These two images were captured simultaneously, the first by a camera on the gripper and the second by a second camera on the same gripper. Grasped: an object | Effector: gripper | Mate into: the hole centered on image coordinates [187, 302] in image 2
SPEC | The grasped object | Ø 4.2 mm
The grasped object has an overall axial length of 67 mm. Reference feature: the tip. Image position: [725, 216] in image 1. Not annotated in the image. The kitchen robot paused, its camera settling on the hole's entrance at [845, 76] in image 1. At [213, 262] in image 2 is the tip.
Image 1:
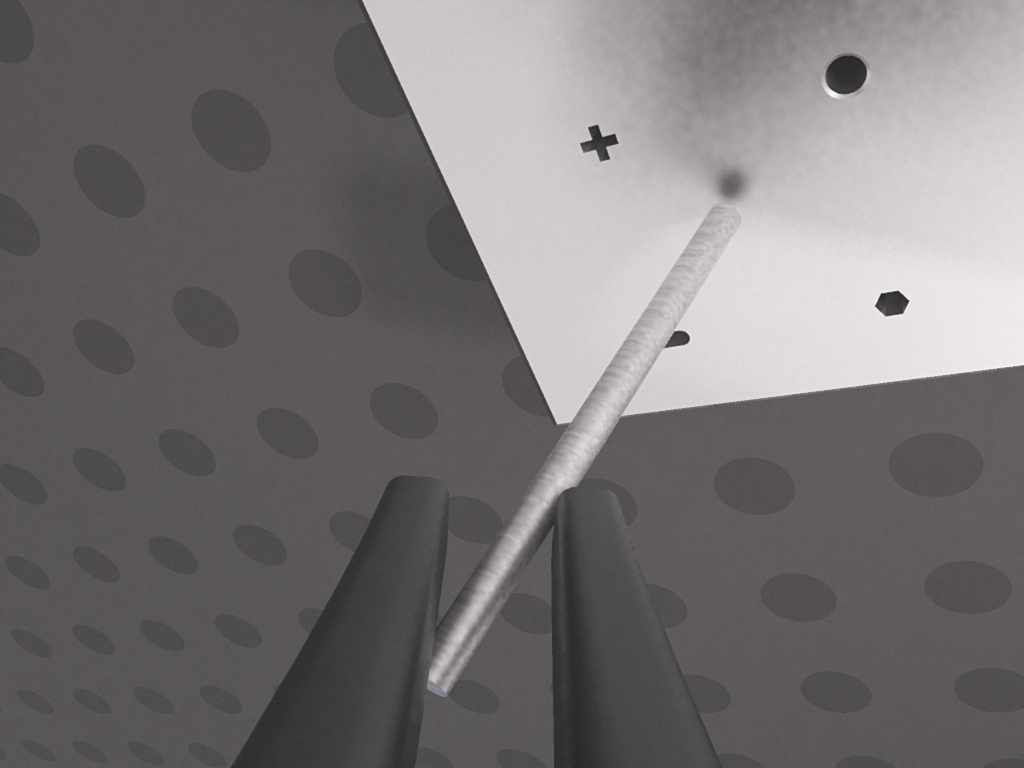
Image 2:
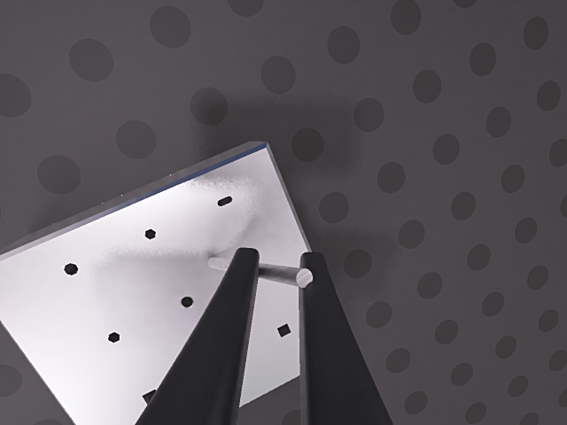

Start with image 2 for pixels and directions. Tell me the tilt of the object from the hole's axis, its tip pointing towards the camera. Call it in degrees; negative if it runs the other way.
-15
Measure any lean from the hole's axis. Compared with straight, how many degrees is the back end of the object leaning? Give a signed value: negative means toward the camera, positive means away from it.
-15°
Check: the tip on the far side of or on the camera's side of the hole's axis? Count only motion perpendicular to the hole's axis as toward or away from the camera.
Camera's side
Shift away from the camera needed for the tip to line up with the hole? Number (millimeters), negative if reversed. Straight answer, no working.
17.5
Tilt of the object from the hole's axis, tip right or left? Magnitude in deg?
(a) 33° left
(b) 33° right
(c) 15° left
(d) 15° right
c
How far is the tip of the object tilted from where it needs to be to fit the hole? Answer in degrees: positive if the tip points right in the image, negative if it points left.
-15°
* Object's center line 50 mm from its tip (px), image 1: [521, 537]
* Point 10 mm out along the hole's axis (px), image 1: [844, 111]
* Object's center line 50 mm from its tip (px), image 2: [270, 272]
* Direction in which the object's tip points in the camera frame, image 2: [-0.47, 0.07, 0.88]
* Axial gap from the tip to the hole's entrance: 4.0 mm
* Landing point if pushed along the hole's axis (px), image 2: [212, 259]
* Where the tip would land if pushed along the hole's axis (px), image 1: [729, 201]
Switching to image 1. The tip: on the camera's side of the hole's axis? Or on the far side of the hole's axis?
Far side
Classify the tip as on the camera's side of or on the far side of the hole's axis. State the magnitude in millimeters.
Far side, 16.9 mm
